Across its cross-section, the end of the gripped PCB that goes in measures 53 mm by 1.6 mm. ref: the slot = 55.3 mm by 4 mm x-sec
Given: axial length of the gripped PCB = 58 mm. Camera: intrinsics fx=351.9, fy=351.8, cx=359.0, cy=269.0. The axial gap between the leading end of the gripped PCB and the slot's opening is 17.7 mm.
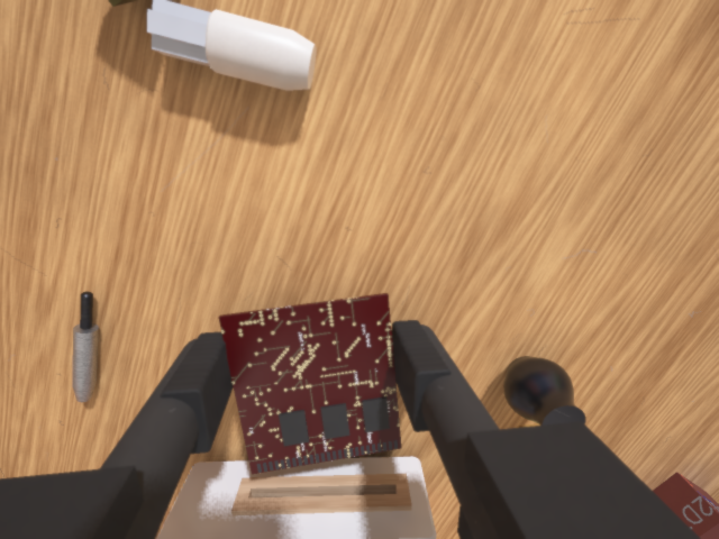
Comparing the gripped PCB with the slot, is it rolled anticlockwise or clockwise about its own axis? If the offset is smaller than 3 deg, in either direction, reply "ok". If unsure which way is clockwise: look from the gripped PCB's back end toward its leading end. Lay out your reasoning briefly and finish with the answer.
Across its leading end, its midline runs from (254, 472) to (399, 447)
Matched to the slot, that would run from (255, 467) to (400, 452)
So it's rolled about 5° anticlockwise
Final answer: anticlockwise
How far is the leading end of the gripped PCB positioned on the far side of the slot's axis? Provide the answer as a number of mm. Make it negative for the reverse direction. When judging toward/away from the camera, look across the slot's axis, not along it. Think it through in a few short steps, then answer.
Leading end at (328, 460), slot at (323, 491)
Gap along the axis ≈ 17.7 mm
Pushed straight in, it lands at (329, 496)
Its miss has a component of 6.3 px nearer to the camera
Scale that way ≈ 2.47 px/mm
Offset = 6.3 / 2.47 = 2.6 mm
Final answer: -2.6
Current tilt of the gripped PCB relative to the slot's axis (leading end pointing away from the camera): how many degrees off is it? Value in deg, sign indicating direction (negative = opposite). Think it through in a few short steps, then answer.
If it were straight, the gripped PCB would be seen about 43° from end-on
It's seen about 49° from end-on
Its back end leans 49 - 43 = 6° further from the camera, so its leading end points nearer to the camera
Final answer: -6
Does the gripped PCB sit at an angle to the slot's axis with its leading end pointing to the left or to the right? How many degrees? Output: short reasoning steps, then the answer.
Leading end at (328, 460)
50 mm back along its center line: (308, 329)
If it were straight, that would be at (322, 335)
The difference has a component of 13.0 px to the left
At about 3.22 px/mm, that's 13.0 / 3.22 = 4.0 mm
Its back end leans asin(4.0 / 50) = 5° that way, so its leading end points to the right
Final answer: right, 5 deg
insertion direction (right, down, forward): [0.01, 0.94, 0.33]
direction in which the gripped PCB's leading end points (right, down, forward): [0.10, 0.97, 0.24]
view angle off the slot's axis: 39 deg
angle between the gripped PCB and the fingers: 94 deg
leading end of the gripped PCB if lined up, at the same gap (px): (321, 454)
